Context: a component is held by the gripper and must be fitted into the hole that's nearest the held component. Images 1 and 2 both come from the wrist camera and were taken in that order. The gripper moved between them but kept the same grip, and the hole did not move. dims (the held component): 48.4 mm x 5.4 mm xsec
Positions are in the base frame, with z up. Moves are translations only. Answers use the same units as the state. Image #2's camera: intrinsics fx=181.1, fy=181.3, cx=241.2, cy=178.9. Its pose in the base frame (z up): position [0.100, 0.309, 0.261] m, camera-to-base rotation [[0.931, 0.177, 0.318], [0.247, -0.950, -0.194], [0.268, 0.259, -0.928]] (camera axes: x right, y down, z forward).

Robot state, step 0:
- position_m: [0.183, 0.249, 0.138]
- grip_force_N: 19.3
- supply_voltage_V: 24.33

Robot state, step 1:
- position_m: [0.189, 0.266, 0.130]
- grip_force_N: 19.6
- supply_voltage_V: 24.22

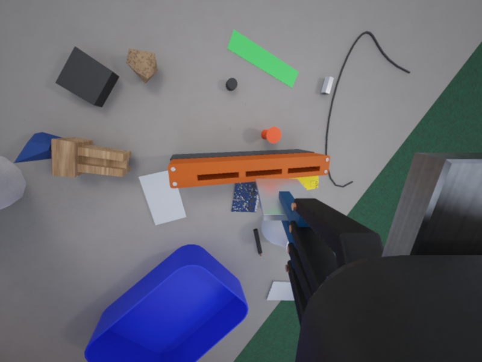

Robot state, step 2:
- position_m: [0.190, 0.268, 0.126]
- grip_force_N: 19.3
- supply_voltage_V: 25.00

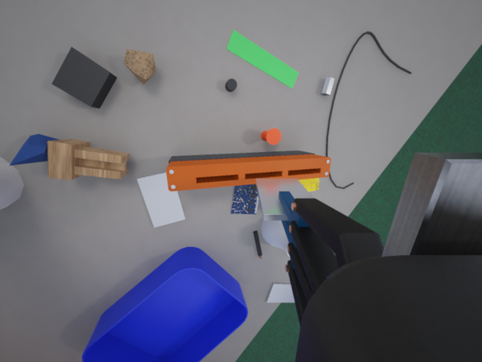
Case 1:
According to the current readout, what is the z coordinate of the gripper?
0.126 m
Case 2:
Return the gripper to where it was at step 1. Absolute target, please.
[0.189, 0.266, 0.130]
